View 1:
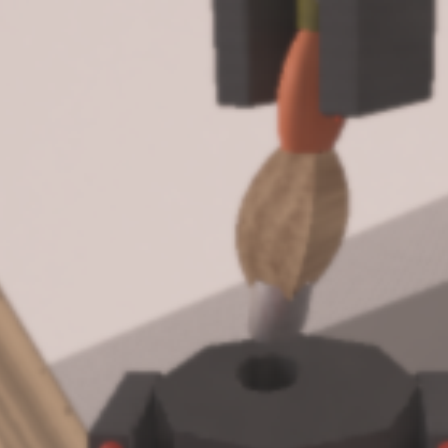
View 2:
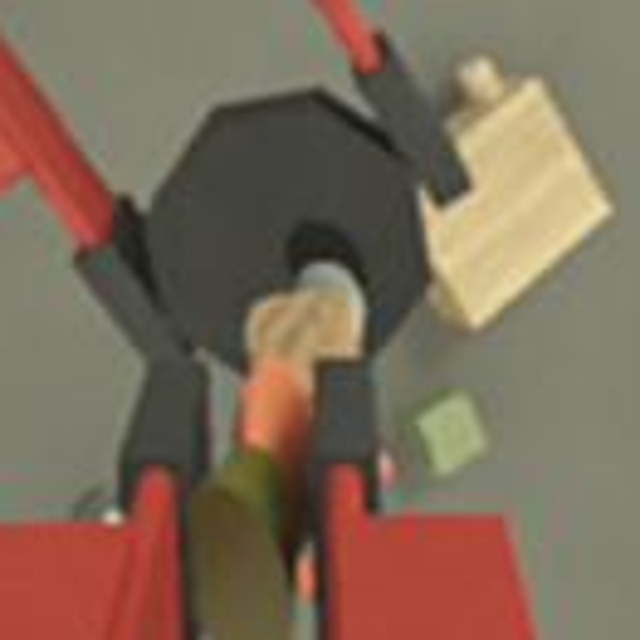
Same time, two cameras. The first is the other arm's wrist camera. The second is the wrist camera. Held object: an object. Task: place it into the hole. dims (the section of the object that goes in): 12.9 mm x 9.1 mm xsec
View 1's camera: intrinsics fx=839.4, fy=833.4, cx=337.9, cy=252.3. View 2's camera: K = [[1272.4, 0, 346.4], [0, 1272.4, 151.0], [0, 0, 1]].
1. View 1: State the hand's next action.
Tilt the object's rear end 11 deg to the left, pivoting on its tip. Roll it 22 deg anticlockwise, as seen from its rear end. Shift the object 1 mm to the left and 3 mm nearer to the camera. Then guide it straight in.
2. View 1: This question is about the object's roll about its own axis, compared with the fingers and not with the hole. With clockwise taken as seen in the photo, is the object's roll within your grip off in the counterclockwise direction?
Yes
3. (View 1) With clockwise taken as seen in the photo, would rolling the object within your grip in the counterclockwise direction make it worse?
Yes
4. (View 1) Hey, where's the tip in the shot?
(274, 332)
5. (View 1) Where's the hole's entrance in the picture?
(269, 371)
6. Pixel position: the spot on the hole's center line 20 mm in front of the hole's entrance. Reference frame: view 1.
(265, 251)
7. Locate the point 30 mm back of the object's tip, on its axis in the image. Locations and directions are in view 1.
(307, 151)
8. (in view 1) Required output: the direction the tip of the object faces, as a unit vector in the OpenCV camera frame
[-0.19, 0.94, 0.28]
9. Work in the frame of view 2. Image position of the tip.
(331, 298)
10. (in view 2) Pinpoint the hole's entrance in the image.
(323, 264)
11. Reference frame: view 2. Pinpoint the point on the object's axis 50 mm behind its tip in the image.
(258, 525)
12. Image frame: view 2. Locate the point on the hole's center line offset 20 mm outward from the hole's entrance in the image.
(324, 318)
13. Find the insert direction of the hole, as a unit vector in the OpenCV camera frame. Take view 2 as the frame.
[-0.02, -0.25, 0.97]
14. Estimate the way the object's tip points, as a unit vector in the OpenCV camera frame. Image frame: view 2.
[0.14, -0.35, 0.93]
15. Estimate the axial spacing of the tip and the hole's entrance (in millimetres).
5 mm
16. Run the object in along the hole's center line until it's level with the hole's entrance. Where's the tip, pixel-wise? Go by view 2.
(331, 284)
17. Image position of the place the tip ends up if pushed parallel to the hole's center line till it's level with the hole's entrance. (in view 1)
(274, 363)
